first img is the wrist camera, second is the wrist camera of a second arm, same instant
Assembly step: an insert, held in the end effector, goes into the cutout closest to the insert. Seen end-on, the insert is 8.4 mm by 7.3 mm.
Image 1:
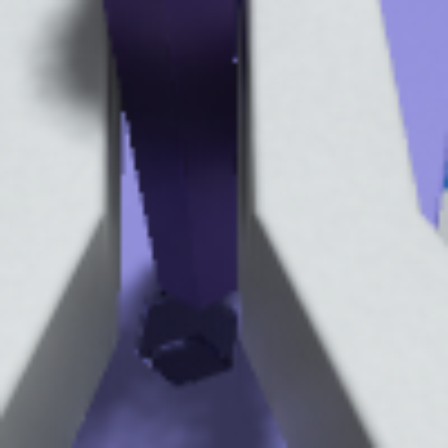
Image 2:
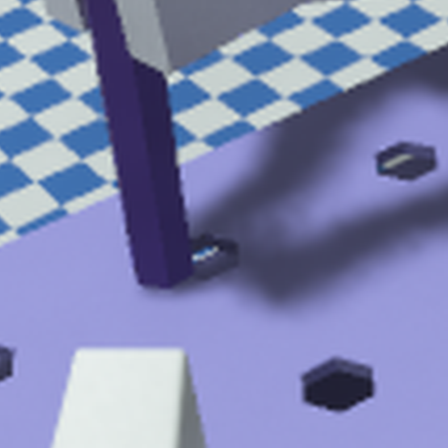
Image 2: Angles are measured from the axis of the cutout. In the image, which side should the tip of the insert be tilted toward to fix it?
Right
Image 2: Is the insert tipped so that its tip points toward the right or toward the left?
Its tip points toward the left.
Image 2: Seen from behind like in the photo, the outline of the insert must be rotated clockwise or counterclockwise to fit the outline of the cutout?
clockwise
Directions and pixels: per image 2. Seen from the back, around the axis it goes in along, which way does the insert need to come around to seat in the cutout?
Clockwise
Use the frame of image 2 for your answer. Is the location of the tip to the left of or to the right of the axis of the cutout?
left
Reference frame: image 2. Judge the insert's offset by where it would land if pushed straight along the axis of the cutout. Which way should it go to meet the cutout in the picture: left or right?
Right
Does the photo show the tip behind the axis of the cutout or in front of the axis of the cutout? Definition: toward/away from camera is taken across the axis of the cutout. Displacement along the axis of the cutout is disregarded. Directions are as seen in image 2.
in front
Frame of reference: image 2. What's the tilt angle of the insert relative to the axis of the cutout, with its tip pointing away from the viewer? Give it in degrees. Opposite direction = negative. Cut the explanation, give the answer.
0
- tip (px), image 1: [199, 265]
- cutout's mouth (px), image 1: [187, 333]
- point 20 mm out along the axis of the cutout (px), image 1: [185, 259]
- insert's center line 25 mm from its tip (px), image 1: [190, 171]
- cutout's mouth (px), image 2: [205, 256]
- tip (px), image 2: [163, 269]
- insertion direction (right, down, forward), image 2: [0.08, 0.68, 0.72]
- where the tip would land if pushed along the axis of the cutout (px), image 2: [165, 276]
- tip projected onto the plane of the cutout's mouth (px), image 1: [199, 269]
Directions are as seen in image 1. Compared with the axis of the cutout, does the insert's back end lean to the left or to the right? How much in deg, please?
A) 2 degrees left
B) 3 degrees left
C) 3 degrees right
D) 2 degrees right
A
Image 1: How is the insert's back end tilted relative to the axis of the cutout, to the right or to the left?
left
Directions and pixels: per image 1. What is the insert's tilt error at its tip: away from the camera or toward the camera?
The tip is off by 3° away from the camera.
